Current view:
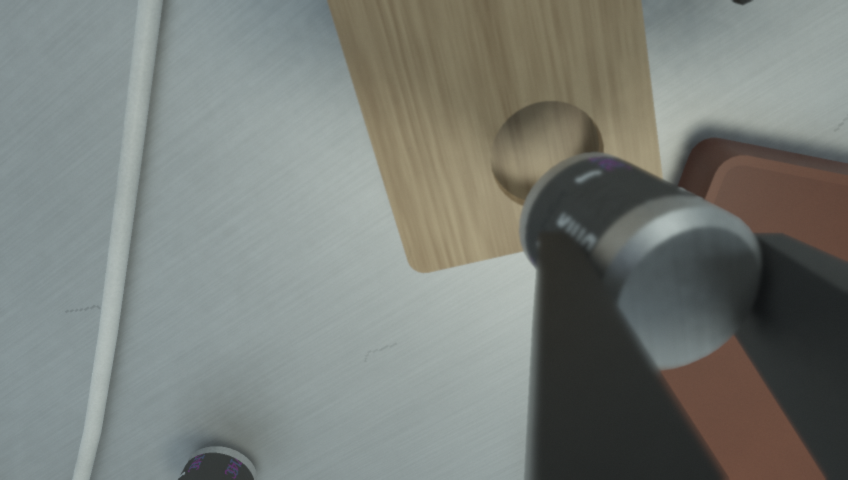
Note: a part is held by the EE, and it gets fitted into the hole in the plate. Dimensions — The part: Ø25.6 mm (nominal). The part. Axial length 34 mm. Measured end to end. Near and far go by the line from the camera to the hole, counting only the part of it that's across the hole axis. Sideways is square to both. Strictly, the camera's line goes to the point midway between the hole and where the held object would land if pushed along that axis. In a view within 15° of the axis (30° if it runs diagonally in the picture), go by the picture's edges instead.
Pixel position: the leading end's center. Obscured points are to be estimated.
[579, 216]
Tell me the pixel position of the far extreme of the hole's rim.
[571, 203]
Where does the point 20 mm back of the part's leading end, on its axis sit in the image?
[634, 258]
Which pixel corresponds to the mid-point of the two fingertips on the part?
[650, 278]
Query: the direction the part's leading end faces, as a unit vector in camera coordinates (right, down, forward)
[-0.21, -0.37, 0.91]
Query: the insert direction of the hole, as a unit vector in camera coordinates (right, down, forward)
[0.04, -0.40, 0.92]
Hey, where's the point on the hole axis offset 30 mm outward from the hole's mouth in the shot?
[569, 199]
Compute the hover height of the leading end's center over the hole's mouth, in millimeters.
37.2
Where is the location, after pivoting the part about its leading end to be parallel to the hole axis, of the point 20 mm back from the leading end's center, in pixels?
[604, 262]
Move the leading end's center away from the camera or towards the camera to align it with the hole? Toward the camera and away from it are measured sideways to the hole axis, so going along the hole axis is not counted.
towards
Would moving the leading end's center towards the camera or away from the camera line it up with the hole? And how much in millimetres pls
1.1 mm towards
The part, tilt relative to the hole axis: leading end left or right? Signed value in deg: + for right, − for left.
-13
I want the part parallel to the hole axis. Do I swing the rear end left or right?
left
